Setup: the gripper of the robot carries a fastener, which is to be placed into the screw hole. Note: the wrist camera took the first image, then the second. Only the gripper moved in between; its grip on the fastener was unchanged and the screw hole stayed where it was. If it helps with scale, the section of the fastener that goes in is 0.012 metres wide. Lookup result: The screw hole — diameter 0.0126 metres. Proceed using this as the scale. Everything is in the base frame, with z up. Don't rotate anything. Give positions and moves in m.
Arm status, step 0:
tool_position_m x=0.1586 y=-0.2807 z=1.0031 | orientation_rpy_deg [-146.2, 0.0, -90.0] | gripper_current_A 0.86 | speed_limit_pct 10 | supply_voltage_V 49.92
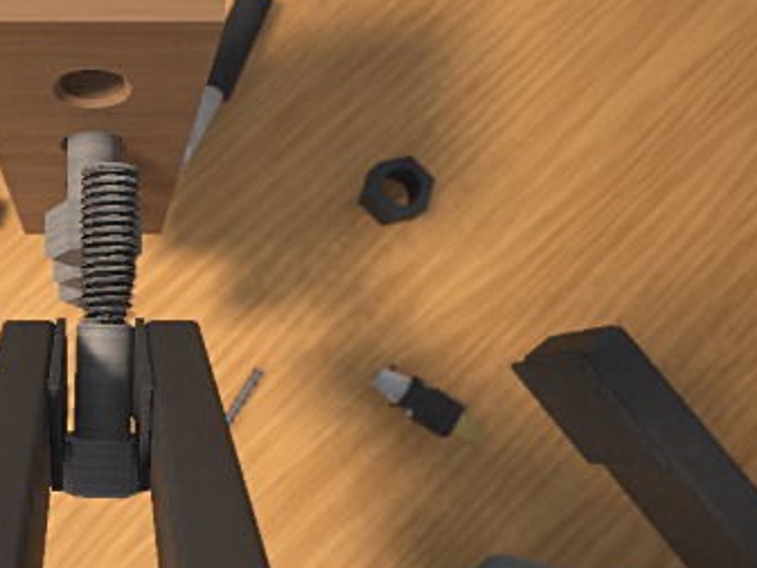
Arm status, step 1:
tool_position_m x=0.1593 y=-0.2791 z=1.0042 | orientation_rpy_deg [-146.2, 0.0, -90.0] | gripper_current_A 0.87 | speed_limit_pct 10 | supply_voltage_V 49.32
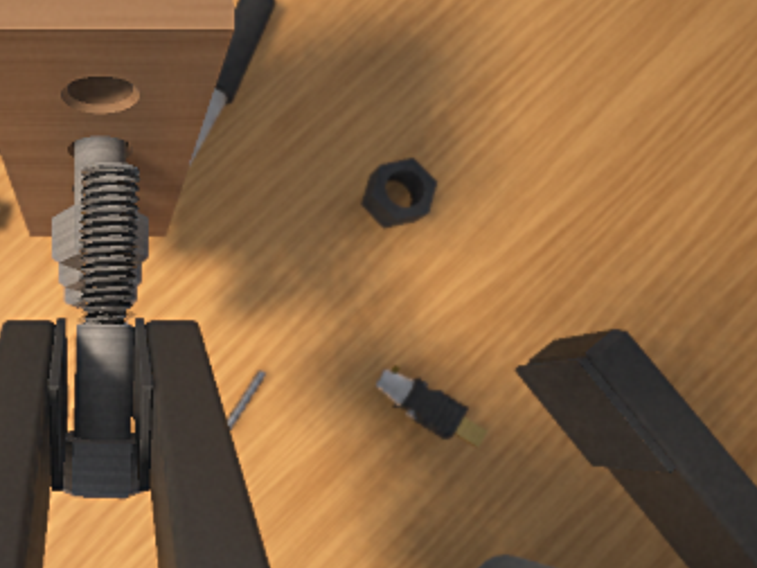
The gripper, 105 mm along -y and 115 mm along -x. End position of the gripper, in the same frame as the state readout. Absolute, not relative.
x=0.0443 y=-0.3841 z=1.0042
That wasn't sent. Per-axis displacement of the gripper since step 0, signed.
x=0.0007 y=0.0016 z=0.0011
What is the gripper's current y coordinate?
-0.2791 m
